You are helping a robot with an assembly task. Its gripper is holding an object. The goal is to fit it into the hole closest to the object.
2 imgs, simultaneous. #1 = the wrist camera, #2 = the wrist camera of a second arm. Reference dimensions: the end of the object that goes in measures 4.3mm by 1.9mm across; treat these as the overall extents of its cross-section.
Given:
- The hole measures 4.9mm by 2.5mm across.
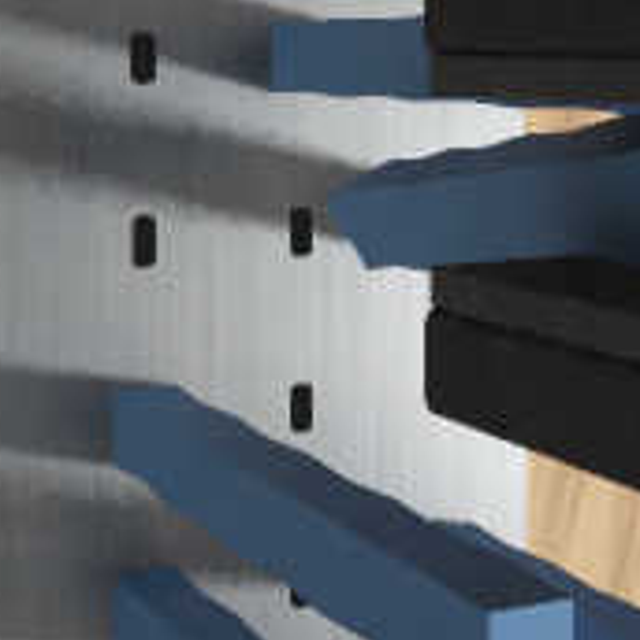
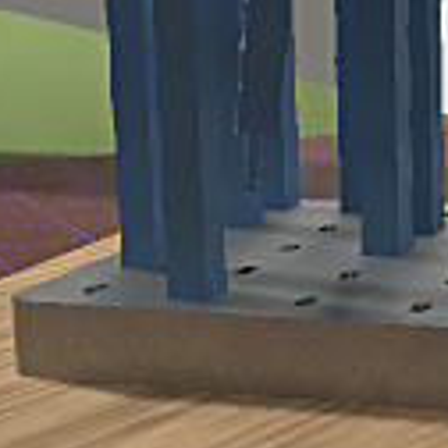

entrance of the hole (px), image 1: [301, 232]
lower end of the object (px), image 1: [344, 218]
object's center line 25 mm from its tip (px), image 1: [452, 208]
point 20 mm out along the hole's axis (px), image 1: [412, 259]
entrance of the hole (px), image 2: [246, 269]
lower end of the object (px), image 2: [251, 186]
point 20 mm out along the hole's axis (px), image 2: [241, 134]
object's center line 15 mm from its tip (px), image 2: [260, 86]
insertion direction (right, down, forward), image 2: [0.03, 0.98, 0.21]
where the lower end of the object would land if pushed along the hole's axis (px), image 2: [254, 274]
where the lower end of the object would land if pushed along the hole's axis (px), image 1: [277, 203]

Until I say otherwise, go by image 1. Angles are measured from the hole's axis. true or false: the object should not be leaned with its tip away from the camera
true

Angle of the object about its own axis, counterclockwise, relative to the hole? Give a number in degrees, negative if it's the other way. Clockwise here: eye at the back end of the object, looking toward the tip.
26

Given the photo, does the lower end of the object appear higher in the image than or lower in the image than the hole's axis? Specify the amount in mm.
2.1 mm higher

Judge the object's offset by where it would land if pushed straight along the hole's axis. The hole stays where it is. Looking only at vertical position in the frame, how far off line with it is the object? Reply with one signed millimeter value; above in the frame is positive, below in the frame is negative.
+2.1 mm

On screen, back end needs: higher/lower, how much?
Lower, 5°

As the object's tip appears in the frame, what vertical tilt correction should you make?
Tip tilted up

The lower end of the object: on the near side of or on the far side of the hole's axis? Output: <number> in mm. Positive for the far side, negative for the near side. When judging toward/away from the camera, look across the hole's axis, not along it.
-3.1

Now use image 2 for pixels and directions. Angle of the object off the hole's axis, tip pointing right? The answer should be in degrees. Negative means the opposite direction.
-7

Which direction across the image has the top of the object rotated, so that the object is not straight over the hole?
Right

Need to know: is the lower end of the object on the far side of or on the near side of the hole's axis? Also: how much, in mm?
3.6 mm to the near side
